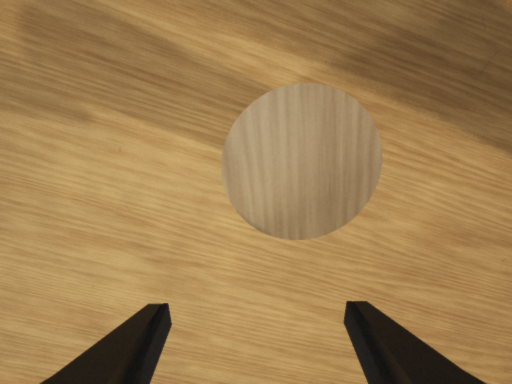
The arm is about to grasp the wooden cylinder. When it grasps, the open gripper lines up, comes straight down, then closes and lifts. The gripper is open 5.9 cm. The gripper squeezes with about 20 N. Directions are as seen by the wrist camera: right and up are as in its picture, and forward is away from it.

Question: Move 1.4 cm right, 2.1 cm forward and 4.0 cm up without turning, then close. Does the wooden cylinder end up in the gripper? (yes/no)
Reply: yes
